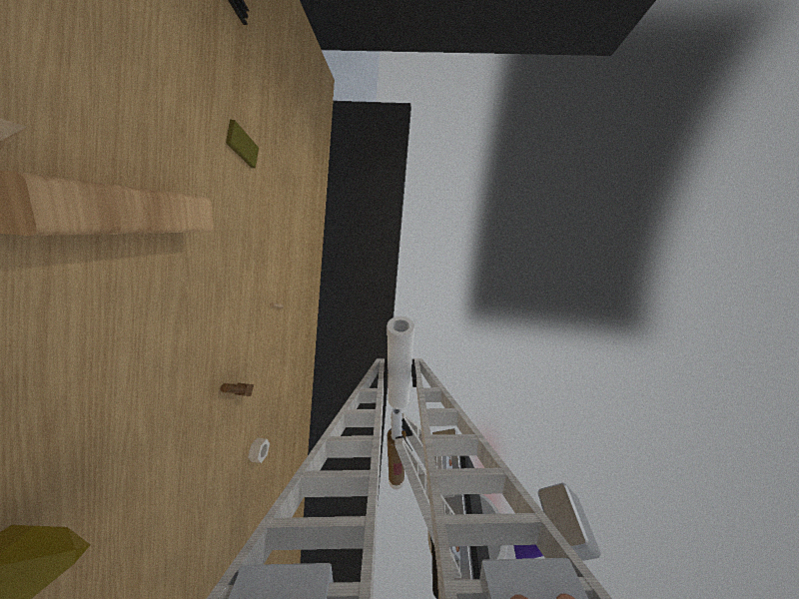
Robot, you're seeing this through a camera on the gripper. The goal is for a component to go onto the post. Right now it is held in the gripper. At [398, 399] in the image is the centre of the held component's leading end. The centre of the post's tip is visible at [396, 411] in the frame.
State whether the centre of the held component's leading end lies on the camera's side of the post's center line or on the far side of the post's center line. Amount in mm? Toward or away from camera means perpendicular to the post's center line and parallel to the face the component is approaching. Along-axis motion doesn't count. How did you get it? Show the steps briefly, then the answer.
Leading end at [398, 399], post at [396, 411]
Gap along the axis ≈ 8.0 mm
Pushed straight on, it lands at [398, 407]
Its miss has a component of 3.1 px away from the camera
Scale that way ≈ 1.83 px/mm
Offset = 3.1 / 1.83 = 1.7 mm
Answer: far side, 1.7 mm
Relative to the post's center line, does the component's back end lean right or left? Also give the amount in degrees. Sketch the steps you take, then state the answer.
Leading end at [398, 399]
50 mm back along its center line: [400, 331]
If it were straight, that would be at [399, 332]
The difference has a component of 1.5 px right
At about 2.57 px/mm, that's 1.5 / 2.57 = 0.6 mm
Its back end leans asin(0.6 / 50) = 1° that way, so its leading end points left
Answer: right, 1 deg
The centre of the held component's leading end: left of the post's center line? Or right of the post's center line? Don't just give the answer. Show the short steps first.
Leading end at [398, 399], post at [396, 411]
Gap along the axis ≈ 8.0 mm
Pushed straight on, it lands at [398, 407]
Its miss has a component of 2.0 px right
Scale that way ≈ 1.94 px/mm
Offset = 2.0 / 1.94 = 1.0 mm
Answer: right
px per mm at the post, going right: 1.9
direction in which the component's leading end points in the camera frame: [-0.02, 0.76, 0.65]
